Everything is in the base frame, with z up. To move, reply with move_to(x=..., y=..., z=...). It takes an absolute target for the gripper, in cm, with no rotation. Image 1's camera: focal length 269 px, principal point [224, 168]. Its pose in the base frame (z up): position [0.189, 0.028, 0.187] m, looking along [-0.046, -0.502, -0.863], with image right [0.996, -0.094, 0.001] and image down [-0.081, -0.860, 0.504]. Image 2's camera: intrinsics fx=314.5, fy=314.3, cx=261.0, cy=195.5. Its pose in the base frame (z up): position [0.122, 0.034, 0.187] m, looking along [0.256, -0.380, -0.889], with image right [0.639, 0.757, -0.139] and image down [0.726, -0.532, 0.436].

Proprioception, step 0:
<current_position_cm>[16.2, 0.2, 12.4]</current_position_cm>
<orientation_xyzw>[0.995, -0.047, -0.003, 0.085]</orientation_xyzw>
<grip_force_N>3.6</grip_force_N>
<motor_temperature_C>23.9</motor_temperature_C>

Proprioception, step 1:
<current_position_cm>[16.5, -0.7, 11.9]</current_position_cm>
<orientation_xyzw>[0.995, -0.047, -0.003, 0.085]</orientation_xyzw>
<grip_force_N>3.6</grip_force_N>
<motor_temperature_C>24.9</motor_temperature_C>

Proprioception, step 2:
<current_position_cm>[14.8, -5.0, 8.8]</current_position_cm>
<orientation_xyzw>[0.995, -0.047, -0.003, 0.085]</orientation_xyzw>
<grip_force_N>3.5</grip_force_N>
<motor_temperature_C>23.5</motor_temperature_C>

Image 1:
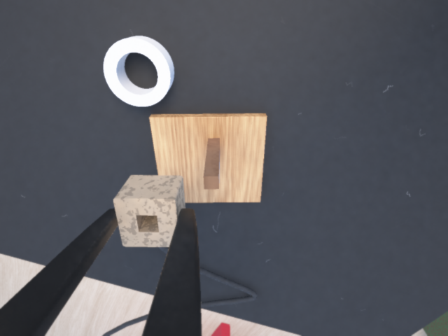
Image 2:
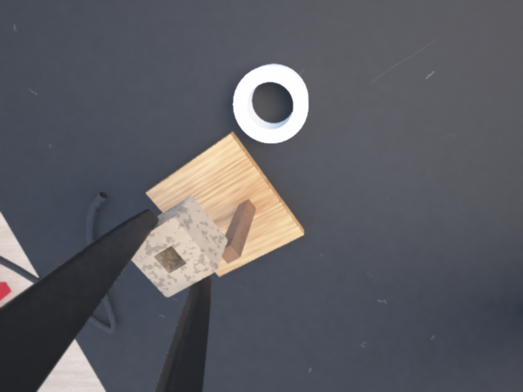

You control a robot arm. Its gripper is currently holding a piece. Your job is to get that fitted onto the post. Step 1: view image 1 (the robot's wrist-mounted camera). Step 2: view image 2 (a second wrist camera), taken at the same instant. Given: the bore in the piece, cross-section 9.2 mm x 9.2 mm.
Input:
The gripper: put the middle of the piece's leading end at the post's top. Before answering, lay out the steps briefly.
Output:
Now at [14.8, -5.0, 8.8]
Move by [2.6, -0.4, -1.5]
x: 14.8 + 2.6 = 17.4
y: -5.0 - 0.4 = -5.4
z: 8.8 - 1.5 = 7.3
Answer: move_to(x=17.4, y=-5.4, z=7.3)

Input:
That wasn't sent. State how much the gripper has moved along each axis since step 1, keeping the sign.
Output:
[-1.7, -4.3, -3.1]
